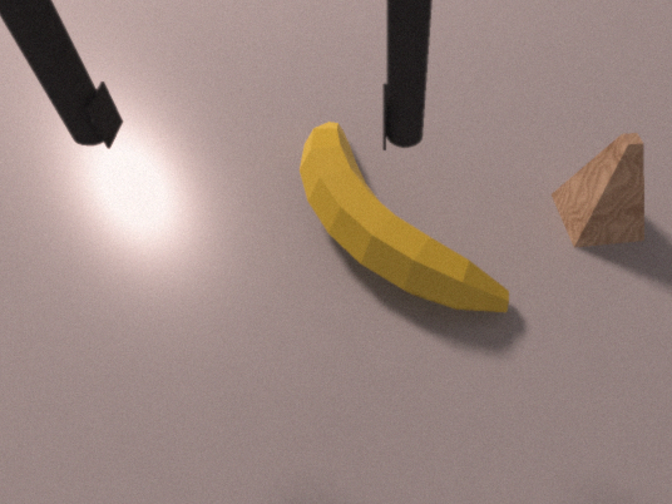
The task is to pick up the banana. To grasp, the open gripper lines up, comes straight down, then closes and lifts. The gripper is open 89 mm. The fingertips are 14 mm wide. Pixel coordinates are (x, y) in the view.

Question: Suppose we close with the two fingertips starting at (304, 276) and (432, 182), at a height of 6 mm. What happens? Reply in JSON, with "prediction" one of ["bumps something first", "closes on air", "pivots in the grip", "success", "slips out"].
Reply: {"prediction": "success"}
